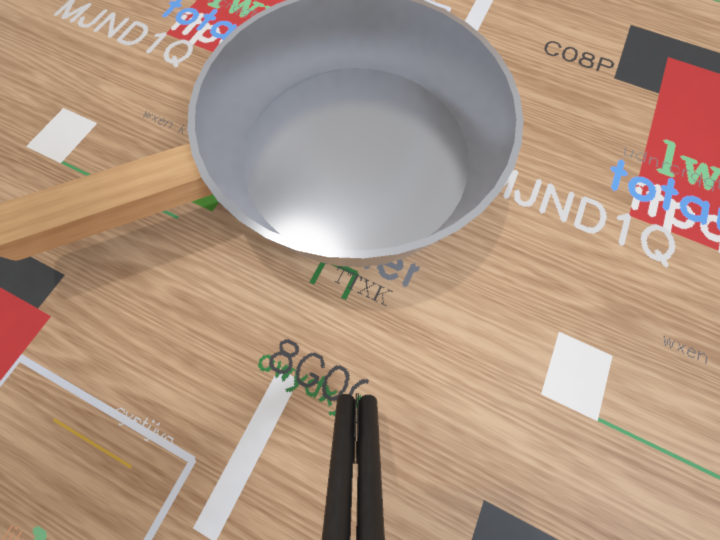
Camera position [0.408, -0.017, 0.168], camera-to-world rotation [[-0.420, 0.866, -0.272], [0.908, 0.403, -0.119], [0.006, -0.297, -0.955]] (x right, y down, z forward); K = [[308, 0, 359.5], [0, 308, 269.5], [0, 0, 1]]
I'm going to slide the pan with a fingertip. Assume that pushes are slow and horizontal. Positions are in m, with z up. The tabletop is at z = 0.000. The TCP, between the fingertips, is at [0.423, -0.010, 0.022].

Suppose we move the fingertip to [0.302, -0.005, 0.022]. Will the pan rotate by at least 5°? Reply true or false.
true

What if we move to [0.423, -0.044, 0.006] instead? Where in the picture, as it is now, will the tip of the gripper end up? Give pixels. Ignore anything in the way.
[295, 371]

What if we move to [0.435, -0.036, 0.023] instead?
[292, 406]
